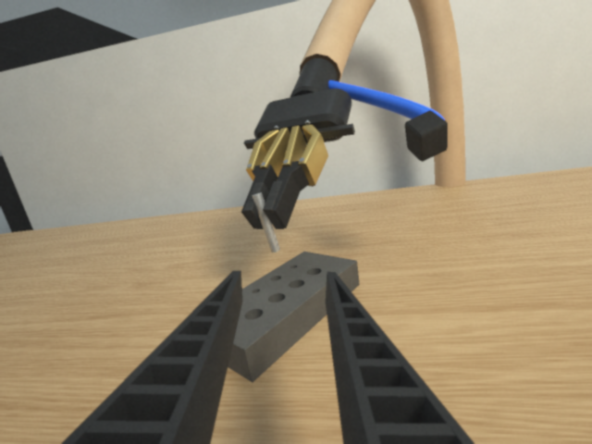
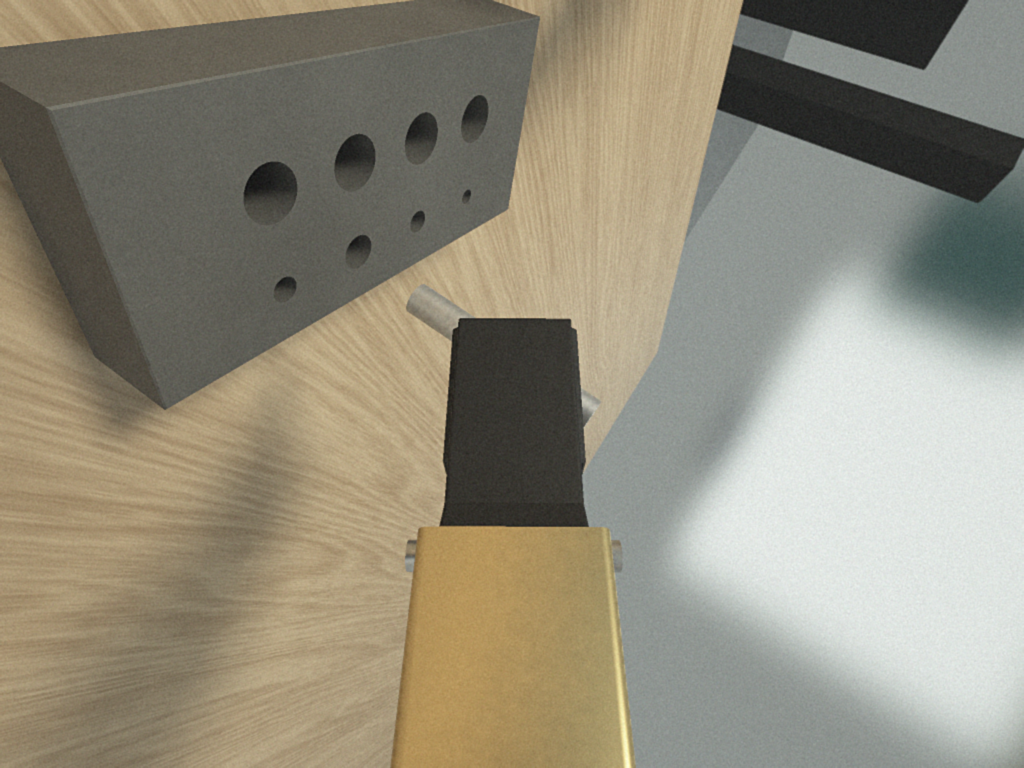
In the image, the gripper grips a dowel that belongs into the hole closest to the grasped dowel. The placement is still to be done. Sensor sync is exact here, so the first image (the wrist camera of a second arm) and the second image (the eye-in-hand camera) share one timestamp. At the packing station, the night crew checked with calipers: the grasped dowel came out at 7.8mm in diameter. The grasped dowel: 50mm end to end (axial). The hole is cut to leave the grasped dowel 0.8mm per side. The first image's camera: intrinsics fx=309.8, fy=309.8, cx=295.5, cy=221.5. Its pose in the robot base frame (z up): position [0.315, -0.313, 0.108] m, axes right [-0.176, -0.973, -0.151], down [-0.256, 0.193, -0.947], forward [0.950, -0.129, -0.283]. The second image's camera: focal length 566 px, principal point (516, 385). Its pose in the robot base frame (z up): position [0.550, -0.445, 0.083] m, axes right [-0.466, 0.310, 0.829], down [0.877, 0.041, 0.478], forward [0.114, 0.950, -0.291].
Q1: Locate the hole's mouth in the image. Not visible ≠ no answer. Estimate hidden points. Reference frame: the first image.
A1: (276, 278)

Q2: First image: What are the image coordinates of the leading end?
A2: (275, 250)

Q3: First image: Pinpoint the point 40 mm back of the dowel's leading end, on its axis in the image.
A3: (260, 205)

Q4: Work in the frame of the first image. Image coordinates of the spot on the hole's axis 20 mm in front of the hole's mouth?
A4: (271, 256)

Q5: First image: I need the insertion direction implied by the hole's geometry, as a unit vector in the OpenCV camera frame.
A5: [0.15, 0.95, 0.28]

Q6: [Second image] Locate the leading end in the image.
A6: (416, 298)

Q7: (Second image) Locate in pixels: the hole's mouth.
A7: (358, 252)

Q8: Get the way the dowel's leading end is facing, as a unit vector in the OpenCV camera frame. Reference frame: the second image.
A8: [-0.82, -0.55, 0.15]

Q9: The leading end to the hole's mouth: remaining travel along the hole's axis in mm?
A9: 23.3 mm

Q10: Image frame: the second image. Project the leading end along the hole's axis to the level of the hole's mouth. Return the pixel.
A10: (344, 257)

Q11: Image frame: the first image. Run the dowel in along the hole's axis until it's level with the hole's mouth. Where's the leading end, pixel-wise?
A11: (280, 275)

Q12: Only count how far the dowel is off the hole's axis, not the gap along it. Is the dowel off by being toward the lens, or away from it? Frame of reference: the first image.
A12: Away from the lens, 3.0 mm.

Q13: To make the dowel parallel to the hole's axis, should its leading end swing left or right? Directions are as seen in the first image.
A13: left

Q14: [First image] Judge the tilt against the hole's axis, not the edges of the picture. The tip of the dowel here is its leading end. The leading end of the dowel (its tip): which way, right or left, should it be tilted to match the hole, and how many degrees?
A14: Left, 8°

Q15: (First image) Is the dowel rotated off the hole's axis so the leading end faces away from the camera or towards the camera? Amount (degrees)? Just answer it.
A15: towards, 5 degrees

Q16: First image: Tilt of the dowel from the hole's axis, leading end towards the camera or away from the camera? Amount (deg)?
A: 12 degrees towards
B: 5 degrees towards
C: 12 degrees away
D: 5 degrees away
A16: B
